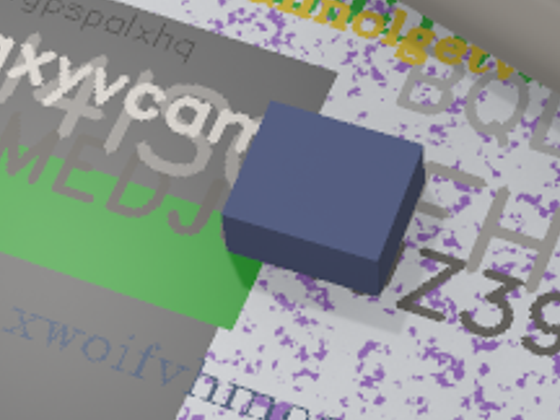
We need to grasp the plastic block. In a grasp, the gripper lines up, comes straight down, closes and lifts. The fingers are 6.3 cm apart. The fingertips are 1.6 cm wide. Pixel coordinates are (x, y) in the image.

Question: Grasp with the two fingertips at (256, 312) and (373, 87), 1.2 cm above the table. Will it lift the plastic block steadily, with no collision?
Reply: Yes.
